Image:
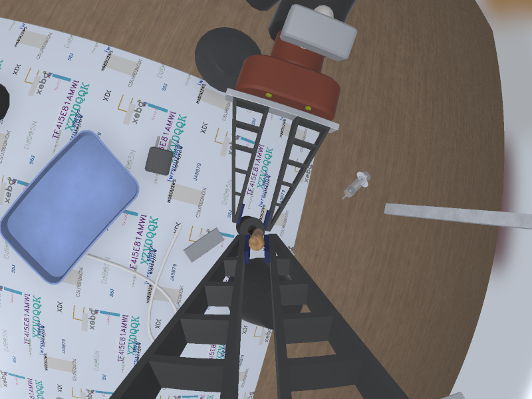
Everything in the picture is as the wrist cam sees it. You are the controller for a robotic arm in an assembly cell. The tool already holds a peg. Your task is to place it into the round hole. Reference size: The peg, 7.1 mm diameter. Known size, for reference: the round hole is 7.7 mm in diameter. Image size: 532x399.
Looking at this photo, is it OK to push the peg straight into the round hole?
No. Tilt the peg's rear end 9° right and 2° toward the bottom of the picture, pivoting on its leading end. Then push it straight in.
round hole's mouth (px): (252, 230)
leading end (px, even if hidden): (258, 233)
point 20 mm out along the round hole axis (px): (256, 232)
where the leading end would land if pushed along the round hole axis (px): (252, 230)
